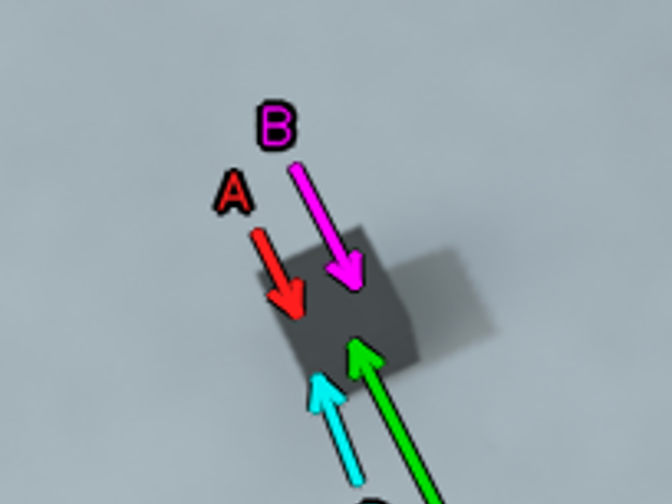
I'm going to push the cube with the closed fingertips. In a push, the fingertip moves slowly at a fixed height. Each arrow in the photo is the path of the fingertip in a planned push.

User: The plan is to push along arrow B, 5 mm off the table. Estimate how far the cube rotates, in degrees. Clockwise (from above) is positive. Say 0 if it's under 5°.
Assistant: 47
